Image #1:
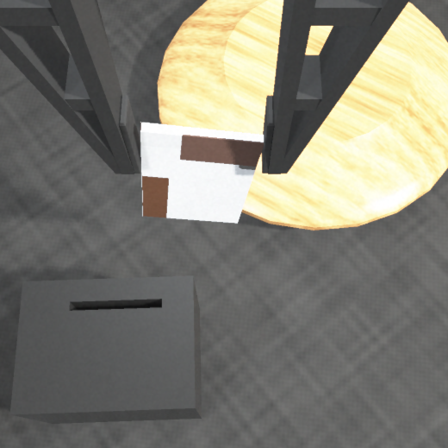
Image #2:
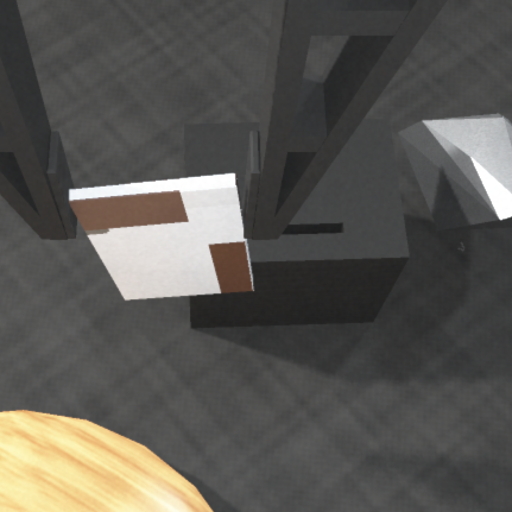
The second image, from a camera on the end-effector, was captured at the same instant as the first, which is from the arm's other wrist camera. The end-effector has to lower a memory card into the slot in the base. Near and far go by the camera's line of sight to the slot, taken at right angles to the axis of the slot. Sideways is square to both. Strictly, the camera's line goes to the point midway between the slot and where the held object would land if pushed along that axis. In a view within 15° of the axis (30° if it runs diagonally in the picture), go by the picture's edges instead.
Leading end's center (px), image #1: (190,216)
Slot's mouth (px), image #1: (115,304)
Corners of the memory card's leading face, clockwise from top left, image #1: (143,209), (237,216), (237,223), (142,216)
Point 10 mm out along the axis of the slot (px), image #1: (106,292)
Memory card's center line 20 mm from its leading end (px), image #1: (198,169)
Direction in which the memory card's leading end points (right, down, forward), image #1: [-0.15, 0.33, 0.93]
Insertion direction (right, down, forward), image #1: [0.00, 0.29, 0.96]
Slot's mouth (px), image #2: (285,229)
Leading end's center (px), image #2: (188,290)
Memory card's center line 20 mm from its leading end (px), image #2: (167,233)
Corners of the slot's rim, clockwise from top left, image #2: (227,226), (343,222), (344,232), (227,236)
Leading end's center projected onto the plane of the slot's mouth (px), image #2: (189,316)
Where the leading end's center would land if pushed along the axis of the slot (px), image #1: (193,235)
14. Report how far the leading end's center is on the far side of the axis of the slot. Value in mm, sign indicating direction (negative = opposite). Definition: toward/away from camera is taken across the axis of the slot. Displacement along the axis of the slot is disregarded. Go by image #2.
-22
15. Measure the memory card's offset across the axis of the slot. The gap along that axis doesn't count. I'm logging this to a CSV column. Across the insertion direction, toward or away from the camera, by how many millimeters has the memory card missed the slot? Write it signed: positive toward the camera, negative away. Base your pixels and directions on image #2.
22
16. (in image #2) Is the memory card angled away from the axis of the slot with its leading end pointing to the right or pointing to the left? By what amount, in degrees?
8 deg right
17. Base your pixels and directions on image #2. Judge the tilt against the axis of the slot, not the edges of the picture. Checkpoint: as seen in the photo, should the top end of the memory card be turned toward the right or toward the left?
right
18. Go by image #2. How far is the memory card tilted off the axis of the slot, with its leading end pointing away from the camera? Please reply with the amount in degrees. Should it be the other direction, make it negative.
3
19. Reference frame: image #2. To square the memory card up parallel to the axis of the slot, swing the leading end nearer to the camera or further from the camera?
Nearer
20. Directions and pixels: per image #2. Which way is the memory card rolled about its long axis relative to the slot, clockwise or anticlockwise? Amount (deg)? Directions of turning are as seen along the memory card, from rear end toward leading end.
2 deg clockwise
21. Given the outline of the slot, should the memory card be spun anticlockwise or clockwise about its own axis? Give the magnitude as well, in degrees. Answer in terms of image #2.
2 deg anticlockwise
